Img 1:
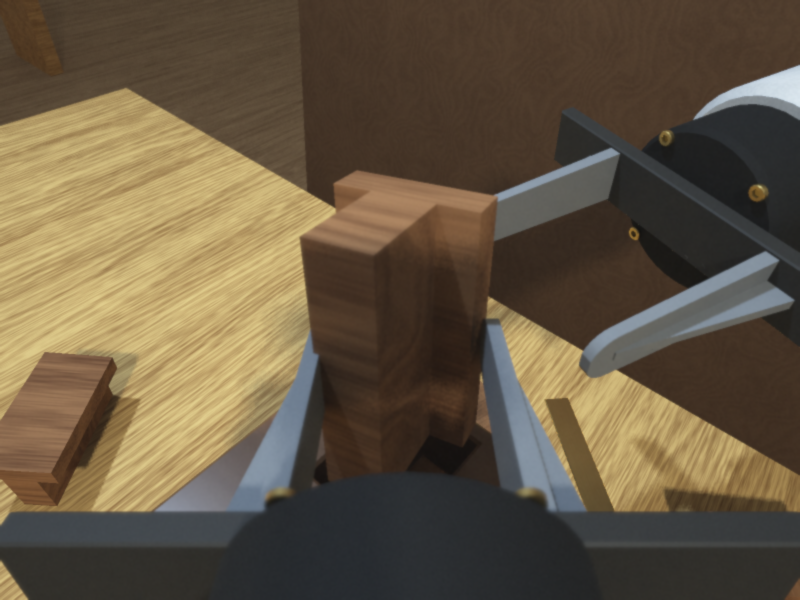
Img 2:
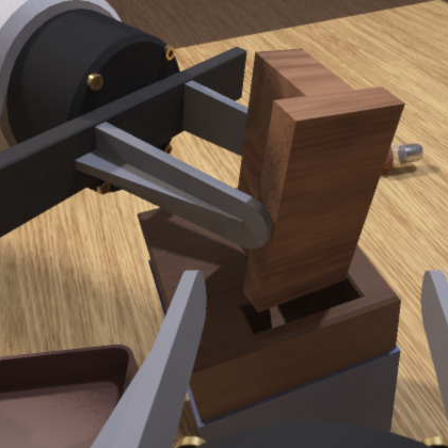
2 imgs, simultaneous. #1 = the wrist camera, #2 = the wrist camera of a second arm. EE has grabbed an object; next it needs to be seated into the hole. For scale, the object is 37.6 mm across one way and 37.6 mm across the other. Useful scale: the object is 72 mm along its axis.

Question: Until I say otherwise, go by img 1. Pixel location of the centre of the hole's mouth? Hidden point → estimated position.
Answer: (383, 446)
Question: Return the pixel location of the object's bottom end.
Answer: (390, 443)
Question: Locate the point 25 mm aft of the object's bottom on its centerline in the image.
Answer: (388, 377)
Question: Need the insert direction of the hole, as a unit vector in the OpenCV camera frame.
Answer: [-0.09, 0.70, 0.71]
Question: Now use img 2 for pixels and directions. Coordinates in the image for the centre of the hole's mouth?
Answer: (287, 276)
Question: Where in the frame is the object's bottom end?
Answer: (276, 261)
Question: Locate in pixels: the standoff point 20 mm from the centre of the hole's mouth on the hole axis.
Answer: (284, 236)
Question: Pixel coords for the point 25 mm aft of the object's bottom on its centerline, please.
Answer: (287, 208)
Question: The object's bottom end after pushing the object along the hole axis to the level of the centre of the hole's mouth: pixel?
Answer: (277, 276)
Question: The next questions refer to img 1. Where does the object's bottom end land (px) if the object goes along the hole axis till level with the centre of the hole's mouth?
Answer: (388, 457)
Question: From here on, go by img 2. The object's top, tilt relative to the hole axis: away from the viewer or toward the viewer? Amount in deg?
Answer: 2° toward
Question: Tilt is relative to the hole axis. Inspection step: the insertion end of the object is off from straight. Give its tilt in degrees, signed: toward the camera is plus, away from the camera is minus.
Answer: -2°
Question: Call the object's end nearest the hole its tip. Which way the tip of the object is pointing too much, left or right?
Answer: It points too much to the left.
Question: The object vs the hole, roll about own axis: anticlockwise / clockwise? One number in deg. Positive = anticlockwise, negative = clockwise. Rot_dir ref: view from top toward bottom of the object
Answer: +12
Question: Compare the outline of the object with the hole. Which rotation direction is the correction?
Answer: Clockwise
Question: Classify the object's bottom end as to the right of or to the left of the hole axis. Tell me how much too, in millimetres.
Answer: 3.9 mm left
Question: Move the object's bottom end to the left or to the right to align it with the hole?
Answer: Right
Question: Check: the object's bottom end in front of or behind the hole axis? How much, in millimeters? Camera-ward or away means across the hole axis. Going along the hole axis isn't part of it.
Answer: 0.6 mm behind
